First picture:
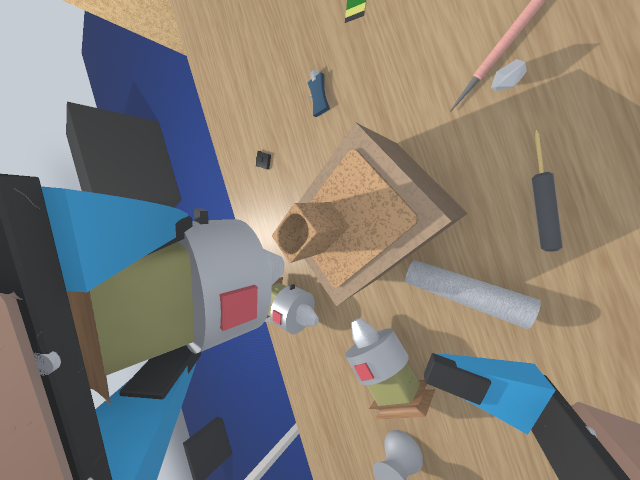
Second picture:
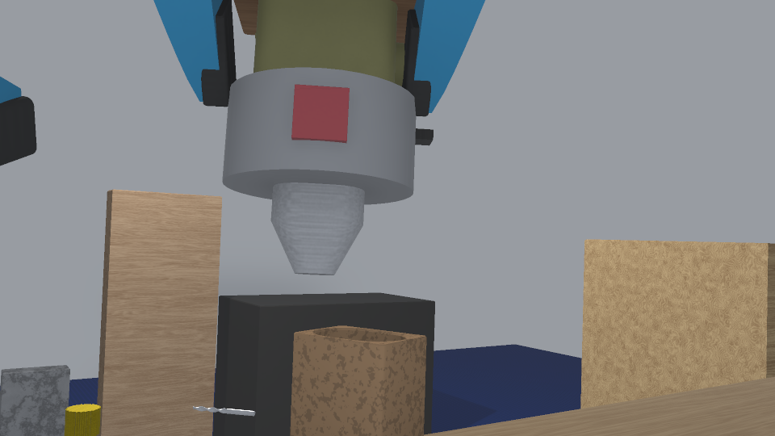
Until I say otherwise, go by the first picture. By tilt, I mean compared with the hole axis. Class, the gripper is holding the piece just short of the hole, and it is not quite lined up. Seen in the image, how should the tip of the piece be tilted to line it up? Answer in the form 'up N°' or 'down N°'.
up 3°
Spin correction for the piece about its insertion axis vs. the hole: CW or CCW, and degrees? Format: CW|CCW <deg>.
CW 38
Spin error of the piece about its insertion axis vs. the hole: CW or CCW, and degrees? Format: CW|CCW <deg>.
CCW 38
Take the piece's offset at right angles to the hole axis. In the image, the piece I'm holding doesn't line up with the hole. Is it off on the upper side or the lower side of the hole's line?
lower
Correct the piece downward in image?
No
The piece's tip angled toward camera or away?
toward
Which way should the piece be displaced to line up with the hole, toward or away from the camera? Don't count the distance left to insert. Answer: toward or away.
away
